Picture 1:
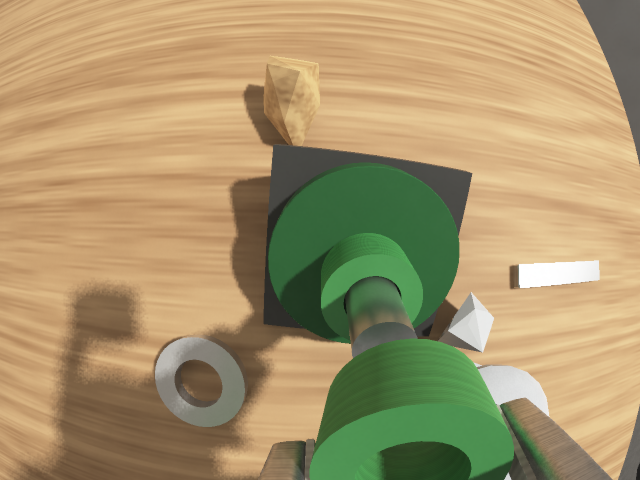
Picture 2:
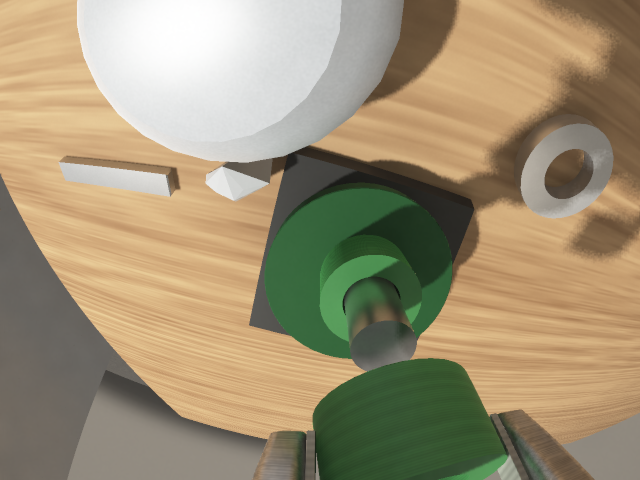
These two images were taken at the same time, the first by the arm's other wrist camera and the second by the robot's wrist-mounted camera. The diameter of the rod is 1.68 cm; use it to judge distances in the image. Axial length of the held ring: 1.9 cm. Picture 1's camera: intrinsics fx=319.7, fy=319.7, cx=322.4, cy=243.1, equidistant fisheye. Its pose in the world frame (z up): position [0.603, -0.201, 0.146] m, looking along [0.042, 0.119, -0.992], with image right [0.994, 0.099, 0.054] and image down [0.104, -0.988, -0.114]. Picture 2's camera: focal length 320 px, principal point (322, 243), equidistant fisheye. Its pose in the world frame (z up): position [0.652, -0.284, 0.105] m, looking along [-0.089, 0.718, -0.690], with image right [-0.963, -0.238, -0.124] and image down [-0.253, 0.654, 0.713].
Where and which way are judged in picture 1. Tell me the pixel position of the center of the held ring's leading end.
(406, 407)

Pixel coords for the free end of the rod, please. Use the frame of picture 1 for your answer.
(385, 349)

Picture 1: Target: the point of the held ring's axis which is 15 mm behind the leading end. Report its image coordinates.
(411, 461)

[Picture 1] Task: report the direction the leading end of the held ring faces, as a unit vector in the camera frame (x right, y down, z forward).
[0.15, -0.17, 0.97]

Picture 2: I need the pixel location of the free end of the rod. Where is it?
(384, 348)

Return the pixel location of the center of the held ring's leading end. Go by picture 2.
(392, 407)

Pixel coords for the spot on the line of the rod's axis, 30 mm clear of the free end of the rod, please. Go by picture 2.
(409, 448)

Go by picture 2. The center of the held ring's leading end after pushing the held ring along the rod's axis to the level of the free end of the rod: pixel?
(379, 349)

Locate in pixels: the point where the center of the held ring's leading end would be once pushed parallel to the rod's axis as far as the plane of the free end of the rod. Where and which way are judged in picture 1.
(390, 348)

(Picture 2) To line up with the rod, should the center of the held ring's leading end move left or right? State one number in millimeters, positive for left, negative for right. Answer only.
-1

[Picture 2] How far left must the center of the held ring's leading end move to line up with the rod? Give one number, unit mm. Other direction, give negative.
-1

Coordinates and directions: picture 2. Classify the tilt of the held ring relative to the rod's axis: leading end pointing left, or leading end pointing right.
Left

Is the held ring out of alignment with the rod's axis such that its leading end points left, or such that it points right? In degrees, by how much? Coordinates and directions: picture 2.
Left, 3°

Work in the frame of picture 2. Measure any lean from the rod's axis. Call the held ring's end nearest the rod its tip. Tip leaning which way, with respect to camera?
Toward the camera.

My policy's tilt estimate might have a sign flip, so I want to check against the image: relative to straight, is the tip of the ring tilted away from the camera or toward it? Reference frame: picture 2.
The tip is tilted toward the camera.

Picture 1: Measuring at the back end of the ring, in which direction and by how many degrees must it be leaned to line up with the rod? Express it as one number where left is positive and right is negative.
-5°

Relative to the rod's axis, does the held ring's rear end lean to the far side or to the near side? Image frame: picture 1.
Near side

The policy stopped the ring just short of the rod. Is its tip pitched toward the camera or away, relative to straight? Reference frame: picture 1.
Its tip is pitched away from the camera.
